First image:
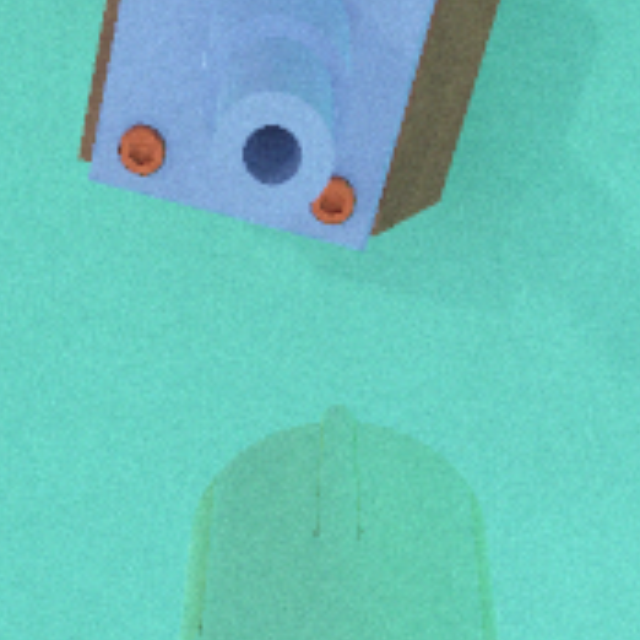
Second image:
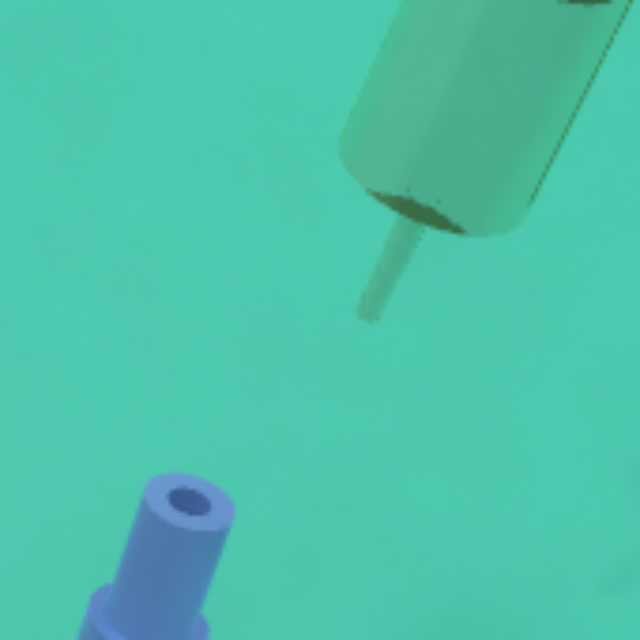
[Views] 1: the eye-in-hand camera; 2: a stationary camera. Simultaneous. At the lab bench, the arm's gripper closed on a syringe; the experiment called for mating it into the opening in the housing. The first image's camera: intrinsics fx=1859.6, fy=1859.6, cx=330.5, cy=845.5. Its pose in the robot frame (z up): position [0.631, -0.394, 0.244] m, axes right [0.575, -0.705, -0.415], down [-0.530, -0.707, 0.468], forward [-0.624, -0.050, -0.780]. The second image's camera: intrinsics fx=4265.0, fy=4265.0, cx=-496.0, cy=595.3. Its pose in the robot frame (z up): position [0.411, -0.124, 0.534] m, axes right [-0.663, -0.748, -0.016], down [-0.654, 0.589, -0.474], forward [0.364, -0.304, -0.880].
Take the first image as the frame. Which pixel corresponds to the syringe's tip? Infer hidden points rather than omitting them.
(337, 419)

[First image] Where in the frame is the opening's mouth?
(272, 155)

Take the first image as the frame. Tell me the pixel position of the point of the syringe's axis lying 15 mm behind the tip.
(338, 514)

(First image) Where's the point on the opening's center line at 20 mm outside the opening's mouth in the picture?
(267, 230)

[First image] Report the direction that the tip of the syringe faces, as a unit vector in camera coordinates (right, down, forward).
[0.00, -0.68, 0.74]

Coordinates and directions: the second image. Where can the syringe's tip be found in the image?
(366, 315)

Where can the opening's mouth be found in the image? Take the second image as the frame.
(189, 501)

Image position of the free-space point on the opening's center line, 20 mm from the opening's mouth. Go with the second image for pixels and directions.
(235, 370)

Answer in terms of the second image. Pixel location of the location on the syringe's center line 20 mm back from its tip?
(431, 180)

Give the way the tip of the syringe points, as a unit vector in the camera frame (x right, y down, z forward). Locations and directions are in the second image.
[-0.25, 0.75, 0.61]

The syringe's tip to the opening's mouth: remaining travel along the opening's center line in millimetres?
27.9 mm

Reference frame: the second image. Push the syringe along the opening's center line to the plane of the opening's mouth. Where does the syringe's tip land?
(299, 499)

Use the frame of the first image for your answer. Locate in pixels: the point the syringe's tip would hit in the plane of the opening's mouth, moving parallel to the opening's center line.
(335, 296)

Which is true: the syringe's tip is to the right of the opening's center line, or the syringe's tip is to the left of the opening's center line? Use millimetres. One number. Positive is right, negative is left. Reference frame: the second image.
+12.5

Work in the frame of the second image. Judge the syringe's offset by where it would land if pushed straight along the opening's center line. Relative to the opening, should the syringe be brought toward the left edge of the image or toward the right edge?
It should be brought toward the left edge.

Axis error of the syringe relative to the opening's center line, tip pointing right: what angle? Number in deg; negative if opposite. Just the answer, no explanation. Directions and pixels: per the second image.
-5

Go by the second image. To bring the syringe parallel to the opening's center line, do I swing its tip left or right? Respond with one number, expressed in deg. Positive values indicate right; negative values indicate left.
+5

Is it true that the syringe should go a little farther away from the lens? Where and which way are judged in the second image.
No

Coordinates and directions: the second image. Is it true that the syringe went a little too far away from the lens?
Yes

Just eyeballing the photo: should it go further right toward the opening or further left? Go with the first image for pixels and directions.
It should go further left.
